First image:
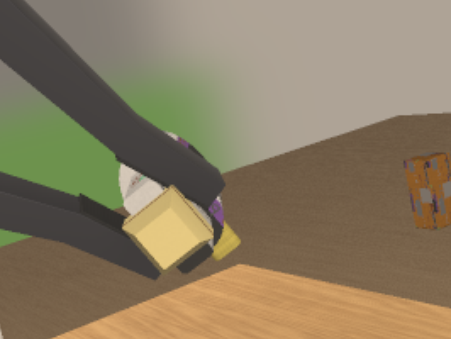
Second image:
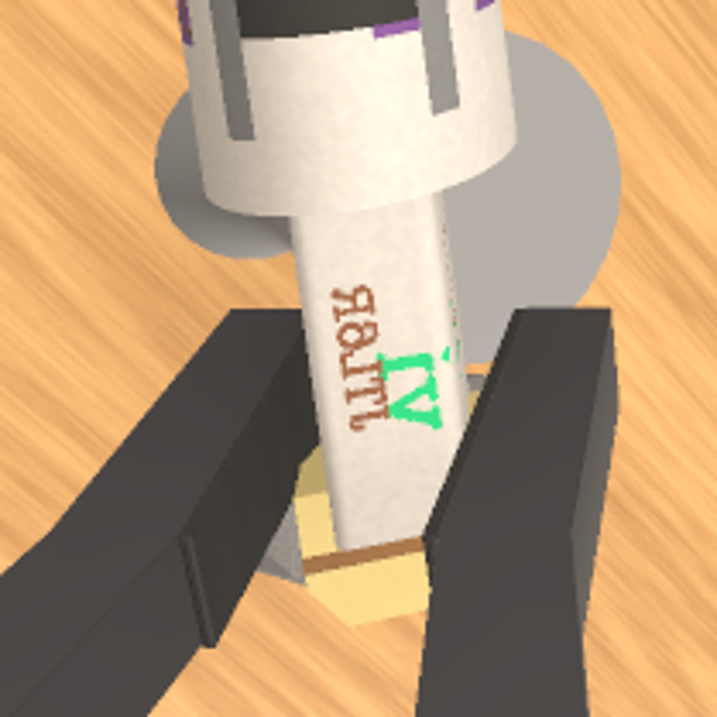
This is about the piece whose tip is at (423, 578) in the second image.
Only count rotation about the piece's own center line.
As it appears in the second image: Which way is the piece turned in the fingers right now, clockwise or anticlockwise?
anticlockwise

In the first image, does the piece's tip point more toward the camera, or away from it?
toward

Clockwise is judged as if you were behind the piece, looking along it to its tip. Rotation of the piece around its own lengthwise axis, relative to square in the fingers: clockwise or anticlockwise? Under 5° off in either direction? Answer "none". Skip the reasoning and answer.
anticlockwise

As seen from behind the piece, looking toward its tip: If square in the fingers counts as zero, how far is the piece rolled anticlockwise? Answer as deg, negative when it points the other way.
16

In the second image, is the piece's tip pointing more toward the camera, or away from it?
away

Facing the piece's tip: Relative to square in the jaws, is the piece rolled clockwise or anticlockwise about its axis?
clockwise
